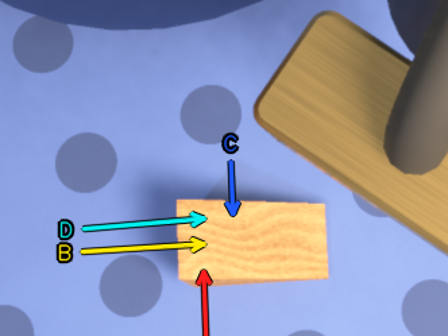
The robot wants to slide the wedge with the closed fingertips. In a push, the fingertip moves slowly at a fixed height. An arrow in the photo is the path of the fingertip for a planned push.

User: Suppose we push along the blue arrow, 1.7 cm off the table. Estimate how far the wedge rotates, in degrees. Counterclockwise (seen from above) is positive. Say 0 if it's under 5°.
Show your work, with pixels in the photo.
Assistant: The push goes from (230, 162) to (233, 213).
In the photo, it goes mostly down.
The center of mass is at (238, 243).
The push's line passes through the center of mass.
Pushing down, through the center of mass, slides it with almost no turn.
Answer: 0
